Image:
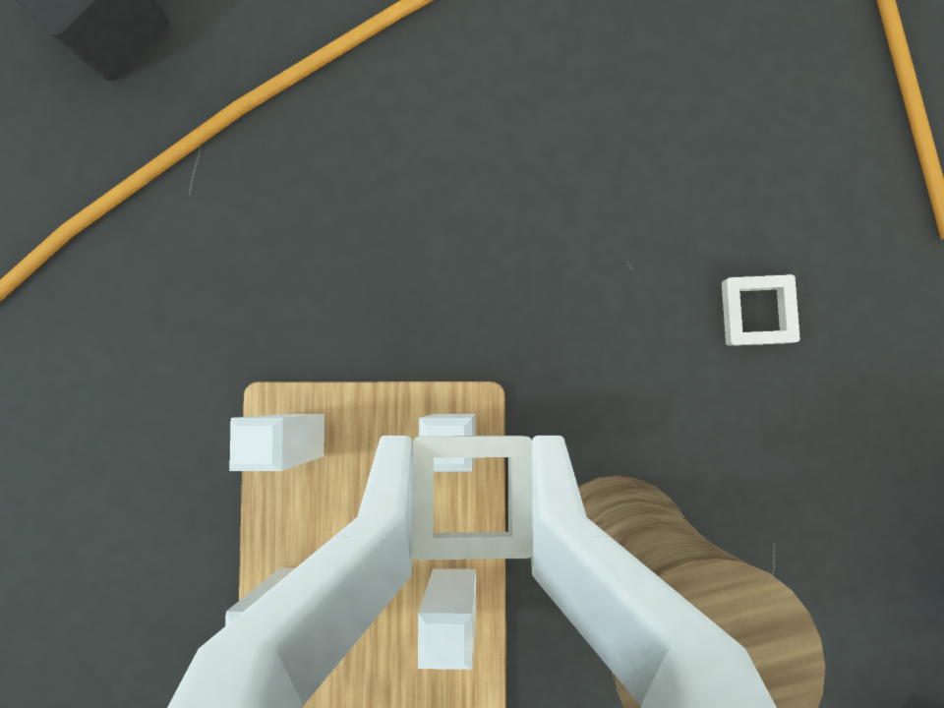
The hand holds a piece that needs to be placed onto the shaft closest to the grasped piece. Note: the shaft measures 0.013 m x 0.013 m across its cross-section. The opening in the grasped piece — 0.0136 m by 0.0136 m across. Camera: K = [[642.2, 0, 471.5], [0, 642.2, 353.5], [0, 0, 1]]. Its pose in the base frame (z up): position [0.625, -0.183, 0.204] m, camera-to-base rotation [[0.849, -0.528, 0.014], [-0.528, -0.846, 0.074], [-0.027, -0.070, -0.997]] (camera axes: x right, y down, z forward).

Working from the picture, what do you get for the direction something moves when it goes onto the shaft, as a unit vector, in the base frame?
[0.00, 0.00, -1.00]
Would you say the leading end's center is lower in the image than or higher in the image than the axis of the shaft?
lower
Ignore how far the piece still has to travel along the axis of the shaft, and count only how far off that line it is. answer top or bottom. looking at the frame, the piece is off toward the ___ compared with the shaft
bottom
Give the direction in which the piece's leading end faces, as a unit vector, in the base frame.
[-0.10, 0.03, -1.00]
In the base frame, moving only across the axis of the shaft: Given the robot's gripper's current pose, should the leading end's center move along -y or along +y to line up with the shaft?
+y
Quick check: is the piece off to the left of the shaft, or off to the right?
It's off to the right.
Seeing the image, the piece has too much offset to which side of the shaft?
The right
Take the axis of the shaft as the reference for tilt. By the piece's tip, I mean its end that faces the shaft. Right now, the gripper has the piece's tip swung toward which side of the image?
Left
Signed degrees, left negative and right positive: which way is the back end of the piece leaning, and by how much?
+5.4°
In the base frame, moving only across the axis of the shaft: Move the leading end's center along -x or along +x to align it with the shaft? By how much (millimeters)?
3.1 mm -x
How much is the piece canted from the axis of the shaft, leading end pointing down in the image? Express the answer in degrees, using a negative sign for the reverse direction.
+1.7
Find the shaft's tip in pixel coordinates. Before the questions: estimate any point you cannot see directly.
(445, 445)
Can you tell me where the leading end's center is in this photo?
(471, 493)
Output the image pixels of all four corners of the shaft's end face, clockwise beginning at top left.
(426, 425), (464, 425), (464, 464), (425, 464)
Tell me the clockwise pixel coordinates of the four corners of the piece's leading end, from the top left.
(413, 435), (527, 435), (528, 552), (412, 553)
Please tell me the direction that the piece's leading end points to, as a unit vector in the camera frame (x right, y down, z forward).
[-0.07, 0.10, 0.99]
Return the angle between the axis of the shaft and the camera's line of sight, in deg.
5.6
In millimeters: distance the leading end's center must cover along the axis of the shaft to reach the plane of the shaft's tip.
Hard to tell from nearly end-on: about 28 to 45 mm. A side view would settle it.
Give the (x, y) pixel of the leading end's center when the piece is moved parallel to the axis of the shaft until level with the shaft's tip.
(475, 470)
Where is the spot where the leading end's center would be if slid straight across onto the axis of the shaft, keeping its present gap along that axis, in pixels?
(430, 460)
